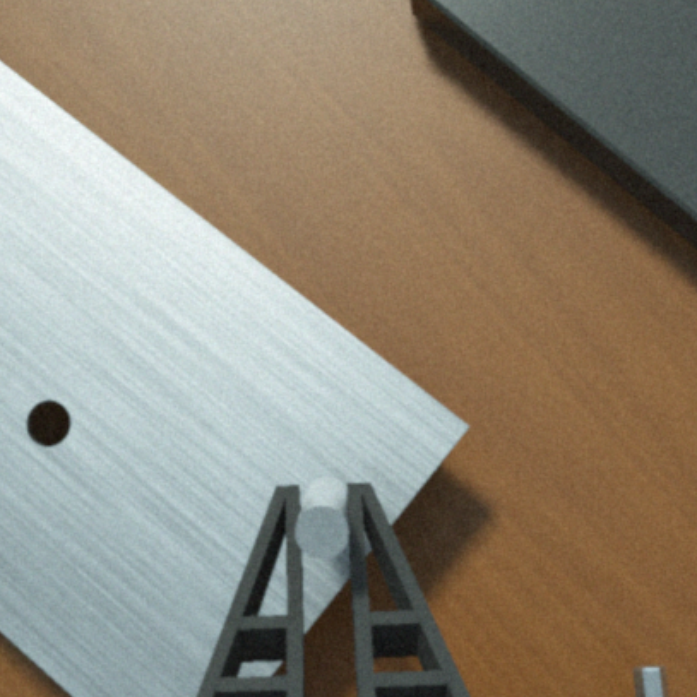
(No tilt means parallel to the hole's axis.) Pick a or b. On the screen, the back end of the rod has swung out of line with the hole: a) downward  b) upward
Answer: a
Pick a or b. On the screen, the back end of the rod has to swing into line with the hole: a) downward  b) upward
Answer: b
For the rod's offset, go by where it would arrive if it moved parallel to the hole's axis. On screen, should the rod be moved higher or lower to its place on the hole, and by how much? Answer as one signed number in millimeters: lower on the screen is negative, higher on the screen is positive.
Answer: +10.3 mm
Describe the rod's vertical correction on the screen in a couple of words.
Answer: Move it up
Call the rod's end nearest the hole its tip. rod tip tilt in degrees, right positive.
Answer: -7
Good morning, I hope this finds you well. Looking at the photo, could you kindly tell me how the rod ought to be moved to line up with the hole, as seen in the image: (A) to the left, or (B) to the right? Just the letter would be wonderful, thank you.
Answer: A
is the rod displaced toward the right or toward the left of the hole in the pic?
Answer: toward the right
